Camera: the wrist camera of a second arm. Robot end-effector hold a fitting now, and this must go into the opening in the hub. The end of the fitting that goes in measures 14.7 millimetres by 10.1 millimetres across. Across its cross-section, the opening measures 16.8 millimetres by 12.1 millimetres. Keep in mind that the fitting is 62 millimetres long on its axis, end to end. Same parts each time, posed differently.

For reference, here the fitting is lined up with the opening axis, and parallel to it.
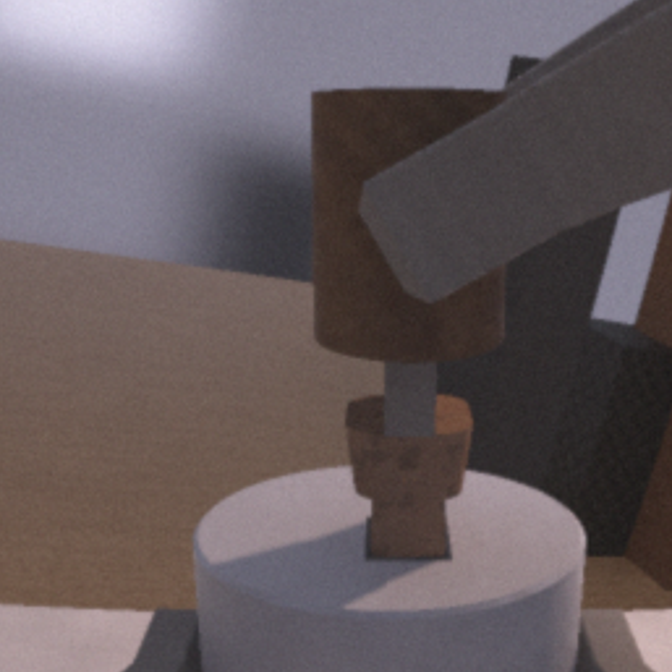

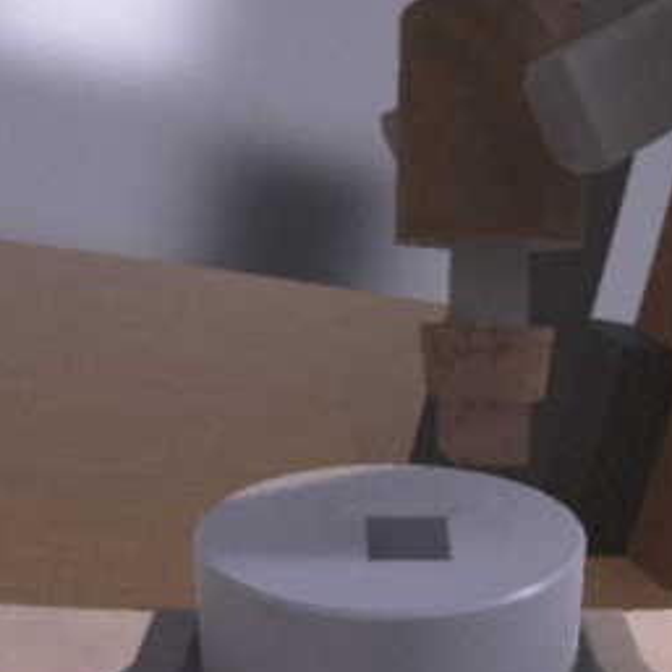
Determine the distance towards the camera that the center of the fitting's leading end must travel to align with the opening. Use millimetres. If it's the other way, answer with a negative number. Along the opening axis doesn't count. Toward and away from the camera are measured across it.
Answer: +1
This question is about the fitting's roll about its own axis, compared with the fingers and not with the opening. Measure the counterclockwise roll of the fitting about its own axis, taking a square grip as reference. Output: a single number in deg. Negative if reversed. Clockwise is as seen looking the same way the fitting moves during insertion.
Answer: -19
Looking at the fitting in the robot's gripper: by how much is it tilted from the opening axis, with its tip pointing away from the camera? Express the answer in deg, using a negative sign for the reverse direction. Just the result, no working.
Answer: -10
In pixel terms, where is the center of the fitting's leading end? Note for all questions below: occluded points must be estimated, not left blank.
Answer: (480, 457)
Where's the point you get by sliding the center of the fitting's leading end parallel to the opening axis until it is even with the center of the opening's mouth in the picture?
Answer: (478, 536)
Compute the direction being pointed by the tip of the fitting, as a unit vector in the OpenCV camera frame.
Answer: [-0.03, 1.00, 0.06]
